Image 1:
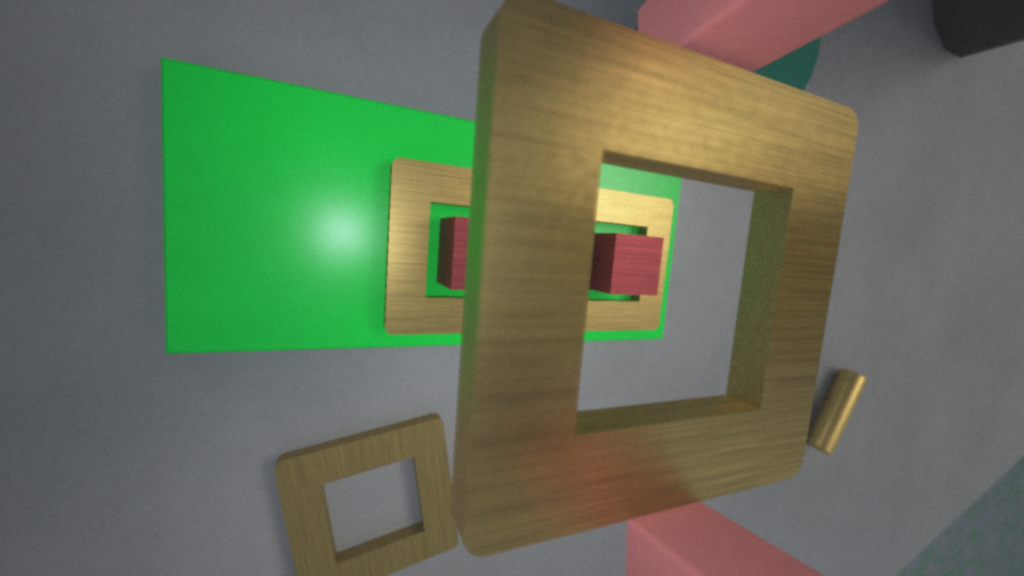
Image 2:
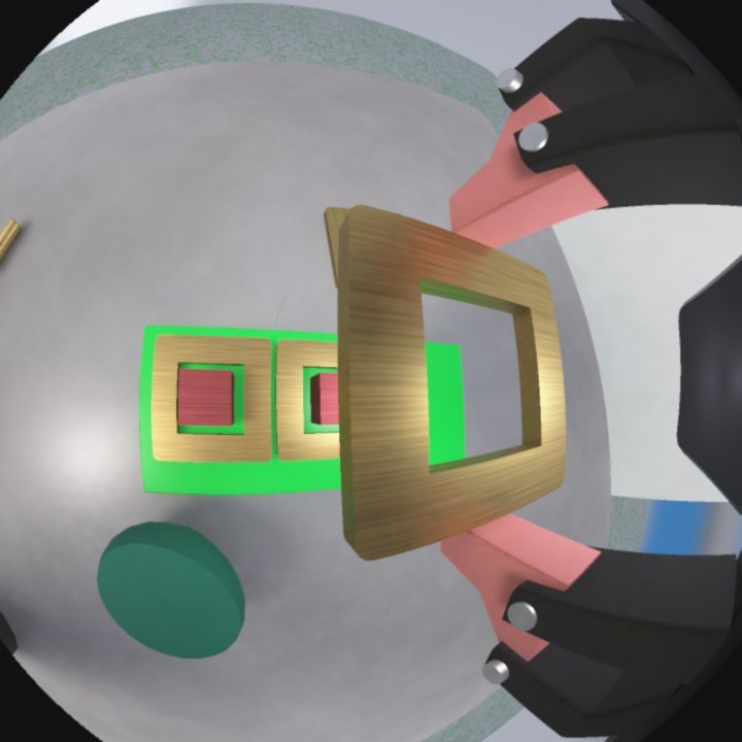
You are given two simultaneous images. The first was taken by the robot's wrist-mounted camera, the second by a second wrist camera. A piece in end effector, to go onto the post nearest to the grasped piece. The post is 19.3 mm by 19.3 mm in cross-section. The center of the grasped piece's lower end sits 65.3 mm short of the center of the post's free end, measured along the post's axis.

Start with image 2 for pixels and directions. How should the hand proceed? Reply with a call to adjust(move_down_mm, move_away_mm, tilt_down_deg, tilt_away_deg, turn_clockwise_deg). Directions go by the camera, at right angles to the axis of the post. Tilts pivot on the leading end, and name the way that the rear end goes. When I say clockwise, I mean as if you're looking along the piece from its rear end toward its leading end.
adjust(0.9, -1.2, 0, 0, 0)
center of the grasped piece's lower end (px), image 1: (660, 293)
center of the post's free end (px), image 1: (487, 255)
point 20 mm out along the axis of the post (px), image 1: (517, 260)
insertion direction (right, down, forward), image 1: [-0.39, -0.13, 0.91]
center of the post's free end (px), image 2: (345, 398)
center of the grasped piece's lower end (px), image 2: (473, 377)
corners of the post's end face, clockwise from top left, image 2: (320, 372), (368, 373), (369, 423), (320, 425)
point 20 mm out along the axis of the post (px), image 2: (366, 396)
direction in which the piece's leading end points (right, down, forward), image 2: [-0.41, 0.13, 0.90]
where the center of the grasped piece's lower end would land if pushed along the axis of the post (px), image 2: (348, 395)
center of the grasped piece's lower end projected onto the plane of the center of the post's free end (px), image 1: (483, 259)
